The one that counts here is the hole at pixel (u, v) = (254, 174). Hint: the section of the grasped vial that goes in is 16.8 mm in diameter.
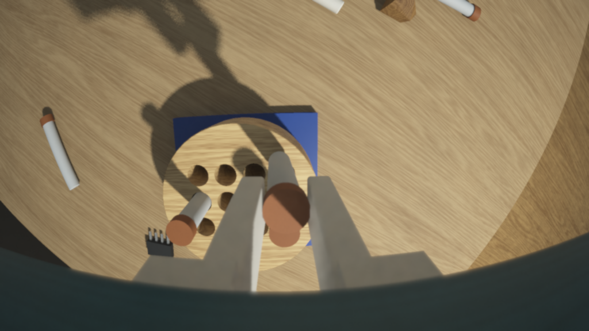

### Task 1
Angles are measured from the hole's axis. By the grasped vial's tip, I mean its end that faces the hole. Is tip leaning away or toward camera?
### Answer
away

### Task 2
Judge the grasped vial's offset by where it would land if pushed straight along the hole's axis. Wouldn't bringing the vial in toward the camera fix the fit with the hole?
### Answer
No

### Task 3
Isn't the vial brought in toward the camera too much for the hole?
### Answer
Yes

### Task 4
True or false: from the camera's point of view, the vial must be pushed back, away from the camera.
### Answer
True

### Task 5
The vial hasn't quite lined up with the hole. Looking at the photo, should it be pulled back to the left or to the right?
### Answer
It should be pulled back to the left.

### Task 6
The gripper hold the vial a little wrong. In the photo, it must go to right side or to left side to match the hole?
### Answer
Left side

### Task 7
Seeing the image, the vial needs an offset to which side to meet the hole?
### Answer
The left

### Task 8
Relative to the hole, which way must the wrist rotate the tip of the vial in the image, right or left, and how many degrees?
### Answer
Right, 2 degrees
